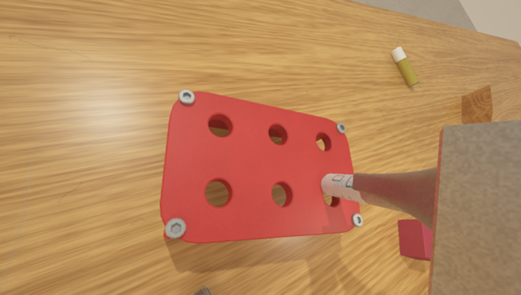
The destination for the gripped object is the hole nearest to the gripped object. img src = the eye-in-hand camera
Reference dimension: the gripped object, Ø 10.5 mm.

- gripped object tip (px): (330, 184)
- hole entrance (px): (332, 195)
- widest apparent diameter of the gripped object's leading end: 21 px
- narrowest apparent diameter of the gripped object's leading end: 18 px
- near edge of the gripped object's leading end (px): (321, 185)
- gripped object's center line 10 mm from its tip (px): (342, 186)
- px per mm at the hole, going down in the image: 2.1
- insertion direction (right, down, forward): [-0.44, 0.31, 0.84]
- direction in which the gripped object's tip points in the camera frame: [-0.24, 0.09, 0.97]
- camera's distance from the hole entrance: 11.7 cm
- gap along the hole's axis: 2.5 mm
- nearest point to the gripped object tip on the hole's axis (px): (336, 194)
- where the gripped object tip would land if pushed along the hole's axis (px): (326, 185)
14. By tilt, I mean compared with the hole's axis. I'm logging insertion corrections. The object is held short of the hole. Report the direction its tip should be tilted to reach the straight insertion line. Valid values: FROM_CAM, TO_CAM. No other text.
TO_CAM
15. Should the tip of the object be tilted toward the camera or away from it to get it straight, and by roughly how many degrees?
Toward the camera, 15°
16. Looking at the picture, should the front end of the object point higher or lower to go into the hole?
lower
